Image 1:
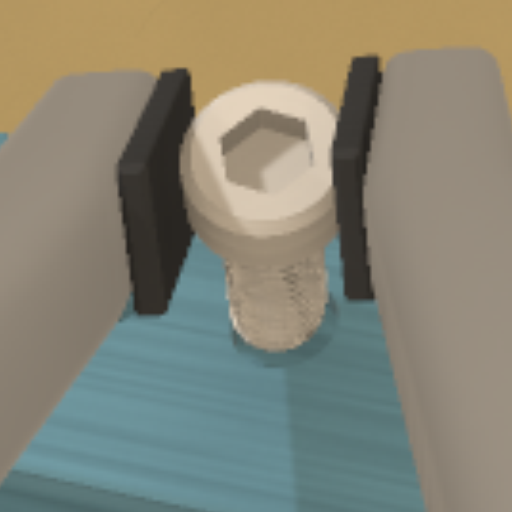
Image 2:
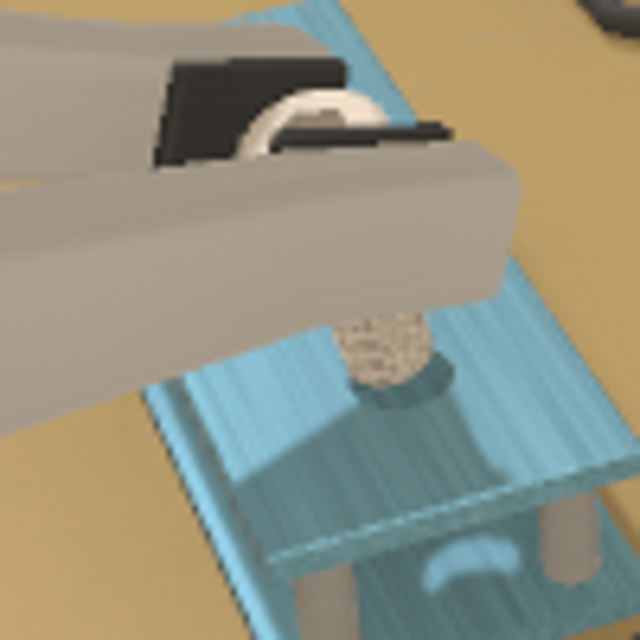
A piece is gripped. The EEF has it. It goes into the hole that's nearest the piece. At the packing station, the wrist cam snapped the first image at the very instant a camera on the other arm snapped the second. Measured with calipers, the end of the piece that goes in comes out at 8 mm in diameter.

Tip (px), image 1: x=278, y=307
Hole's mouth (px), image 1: x=285, y=322
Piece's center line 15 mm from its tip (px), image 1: x=272, y=226
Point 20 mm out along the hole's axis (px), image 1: x=249, y=159
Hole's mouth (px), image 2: x=401, y=377
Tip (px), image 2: x=389, y=351
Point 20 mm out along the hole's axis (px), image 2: x=379, y=182
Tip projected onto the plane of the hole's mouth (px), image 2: x=392, y=381
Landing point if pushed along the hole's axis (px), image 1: x=283, y=331
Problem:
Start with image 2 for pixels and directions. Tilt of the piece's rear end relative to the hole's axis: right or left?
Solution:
Left
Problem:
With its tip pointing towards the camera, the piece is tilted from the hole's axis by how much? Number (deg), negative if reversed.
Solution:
-14
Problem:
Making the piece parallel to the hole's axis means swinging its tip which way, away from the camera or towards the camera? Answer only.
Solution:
Towards
